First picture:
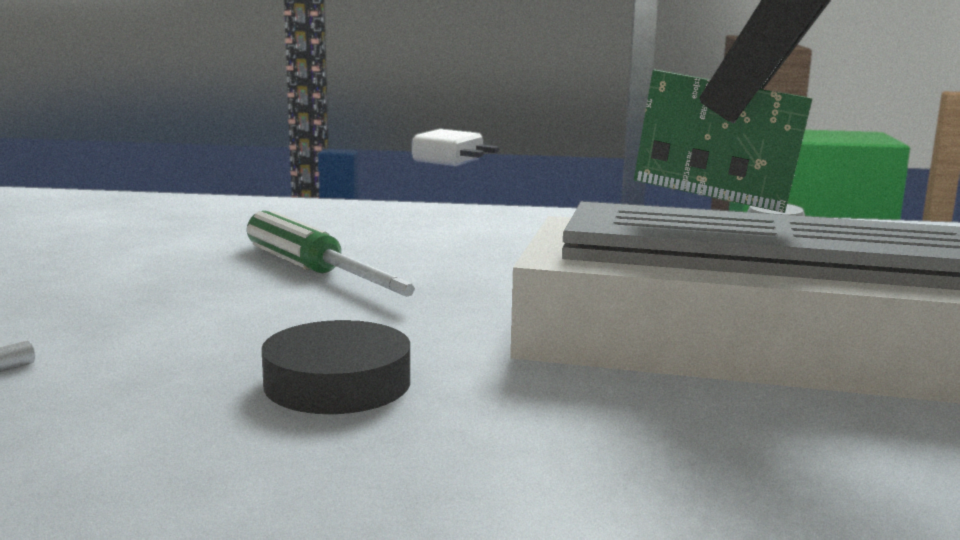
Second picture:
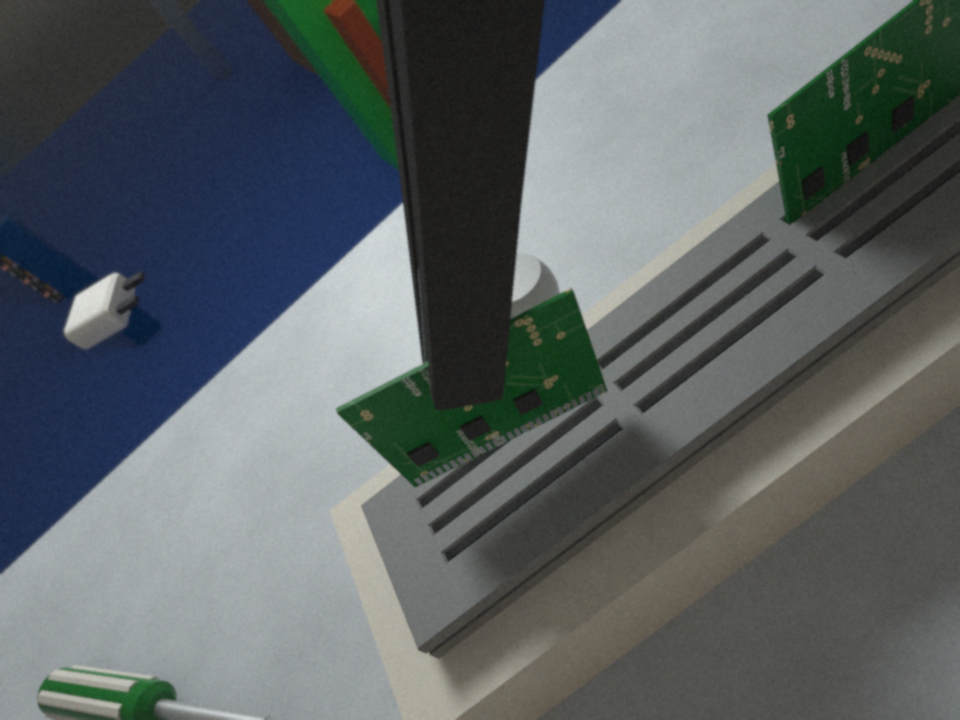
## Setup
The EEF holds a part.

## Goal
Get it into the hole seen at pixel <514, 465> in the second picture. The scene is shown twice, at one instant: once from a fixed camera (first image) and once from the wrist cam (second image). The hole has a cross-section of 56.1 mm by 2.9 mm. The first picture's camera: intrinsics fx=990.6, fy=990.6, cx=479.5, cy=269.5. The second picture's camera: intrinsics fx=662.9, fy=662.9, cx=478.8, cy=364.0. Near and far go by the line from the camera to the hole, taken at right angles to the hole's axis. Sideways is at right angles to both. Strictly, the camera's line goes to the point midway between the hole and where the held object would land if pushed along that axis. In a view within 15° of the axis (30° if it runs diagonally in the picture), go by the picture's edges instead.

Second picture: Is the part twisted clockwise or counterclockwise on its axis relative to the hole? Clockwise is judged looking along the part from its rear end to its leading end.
Clockwise

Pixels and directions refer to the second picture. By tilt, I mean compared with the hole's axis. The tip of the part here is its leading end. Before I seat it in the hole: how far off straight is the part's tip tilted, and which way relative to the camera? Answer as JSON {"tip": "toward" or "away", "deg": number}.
{"tip": "away", "deg": 7}

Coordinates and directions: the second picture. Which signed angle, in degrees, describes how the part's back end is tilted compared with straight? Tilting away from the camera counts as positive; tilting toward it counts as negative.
-7°

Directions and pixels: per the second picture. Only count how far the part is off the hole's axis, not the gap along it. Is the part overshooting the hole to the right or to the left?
right

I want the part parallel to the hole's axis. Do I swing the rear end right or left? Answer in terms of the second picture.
Left

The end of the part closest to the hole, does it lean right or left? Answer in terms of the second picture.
It leans left.

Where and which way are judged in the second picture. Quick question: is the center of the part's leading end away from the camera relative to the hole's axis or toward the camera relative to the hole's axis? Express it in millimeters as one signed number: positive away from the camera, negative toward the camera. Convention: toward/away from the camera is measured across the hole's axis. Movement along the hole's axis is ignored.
0.2
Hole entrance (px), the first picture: [694, 222]
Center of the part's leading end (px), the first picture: [707, 195]
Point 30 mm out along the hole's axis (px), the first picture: [700, 140]
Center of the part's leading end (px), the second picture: [509, 437]
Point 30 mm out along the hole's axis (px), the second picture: [461, 412]
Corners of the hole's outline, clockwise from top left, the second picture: [429, 525], [596, 397], [602, 404], [433, 533]
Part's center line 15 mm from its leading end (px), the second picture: [491, 410]
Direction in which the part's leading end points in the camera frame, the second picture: [0.32, 0.52, 0.79]
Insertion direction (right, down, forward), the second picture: [0.46, 0.52, 0.72]
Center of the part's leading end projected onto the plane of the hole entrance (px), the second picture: [525, 454]
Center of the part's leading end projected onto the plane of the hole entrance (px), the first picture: [705, 222]

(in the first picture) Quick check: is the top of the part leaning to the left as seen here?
No.

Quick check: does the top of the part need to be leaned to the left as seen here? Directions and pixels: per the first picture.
Yes.
